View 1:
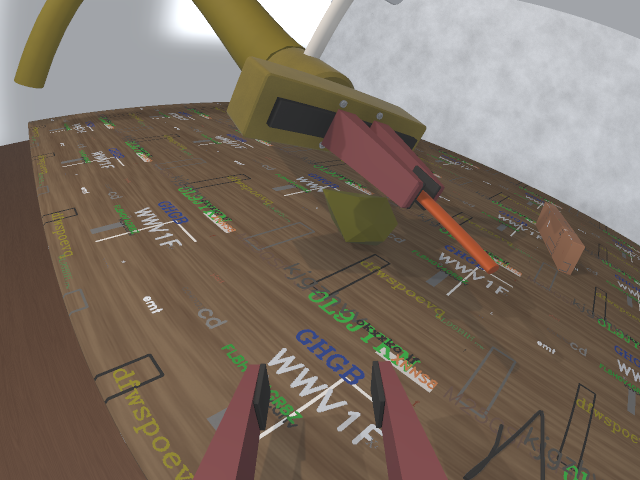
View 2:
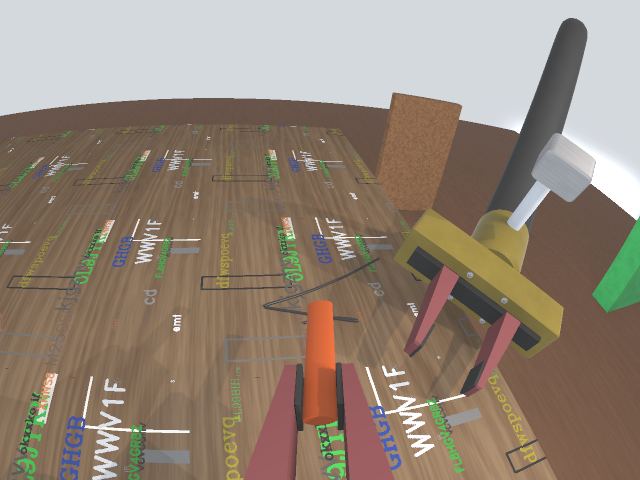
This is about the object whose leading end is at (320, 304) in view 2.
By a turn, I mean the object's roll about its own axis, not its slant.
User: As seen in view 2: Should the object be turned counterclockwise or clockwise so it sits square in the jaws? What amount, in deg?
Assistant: Clockwise, 4 deg
